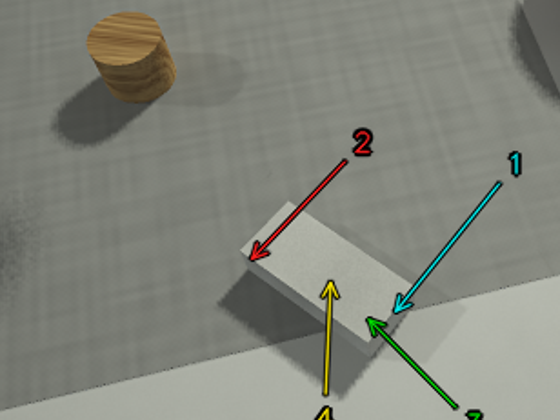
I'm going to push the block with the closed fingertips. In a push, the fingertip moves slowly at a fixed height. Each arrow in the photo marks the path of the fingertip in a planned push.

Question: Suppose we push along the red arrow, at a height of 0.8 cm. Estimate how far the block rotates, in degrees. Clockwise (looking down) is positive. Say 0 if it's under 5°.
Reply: -47
